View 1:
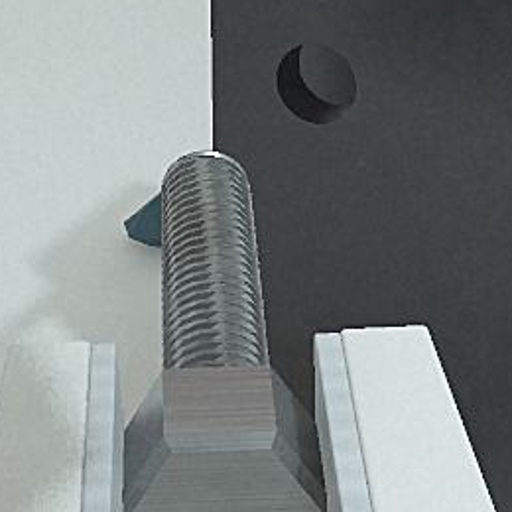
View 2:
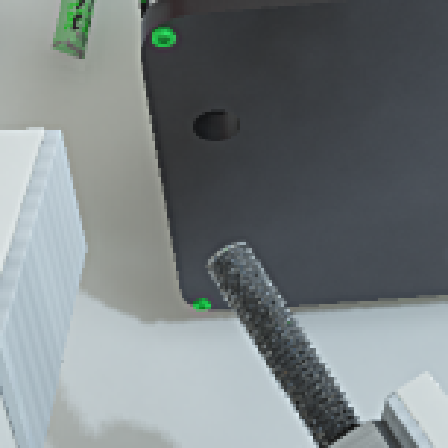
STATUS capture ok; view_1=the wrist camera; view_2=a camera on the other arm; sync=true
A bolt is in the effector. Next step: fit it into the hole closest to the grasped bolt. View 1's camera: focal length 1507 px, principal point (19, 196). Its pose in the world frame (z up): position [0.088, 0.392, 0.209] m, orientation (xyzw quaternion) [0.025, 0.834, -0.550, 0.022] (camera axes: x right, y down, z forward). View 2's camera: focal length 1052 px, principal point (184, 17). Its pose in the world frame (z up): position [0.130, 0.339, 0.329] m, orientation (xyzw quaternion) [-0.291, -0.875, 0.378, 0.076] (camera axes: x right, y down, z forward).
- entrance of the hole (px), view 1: (315, 84)
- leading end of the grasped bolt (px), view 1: (205, 186)
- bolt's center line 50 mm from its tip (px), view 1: (223, 493)
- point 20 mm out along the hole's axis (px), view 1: (252, 136)
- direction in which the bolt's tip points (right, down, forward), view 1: [0.07, -0.52, 0.85]
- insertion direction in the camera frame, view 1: [0.53, -0.37, 0.77]
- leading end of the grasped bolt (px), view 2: (226, 255)
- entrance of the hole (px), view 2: (216, 126)
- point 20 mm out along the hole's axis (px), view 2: (222, 199)
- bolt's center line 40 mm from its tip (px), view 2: (337, 430)
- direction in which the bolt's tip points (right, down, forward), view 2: [-0.49, -0.68, 0.55]
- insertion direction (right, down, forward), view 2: [-0.03, -0.70, 0.71]
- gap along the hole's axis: 33.1 mm
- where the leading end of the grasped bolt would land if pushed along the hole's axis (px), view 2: (217, 129)
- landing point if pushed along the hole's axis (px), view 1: (316, 94)
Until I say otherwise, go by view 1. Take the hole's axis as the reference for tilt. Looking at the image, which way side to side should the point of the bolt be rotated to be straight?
Right
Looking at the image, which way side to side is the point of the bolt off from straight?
Left
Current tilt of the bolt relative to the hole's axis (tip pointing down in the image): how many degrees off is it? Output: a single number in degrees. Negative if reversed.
-5.7
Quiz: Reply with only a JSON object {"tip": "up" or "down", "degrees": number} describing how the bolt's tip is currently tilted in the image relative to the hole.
{"tip": "up", "degrees": 5.7}
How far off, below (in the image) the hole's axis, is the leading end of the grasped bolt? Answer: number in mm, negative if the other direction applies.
1.3
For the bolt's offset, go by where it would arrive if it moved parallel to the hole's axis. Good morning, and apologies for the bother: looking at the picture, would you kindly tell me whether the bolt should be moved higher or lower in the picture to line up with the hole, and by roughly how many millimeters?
Higher, by 1.3 mm
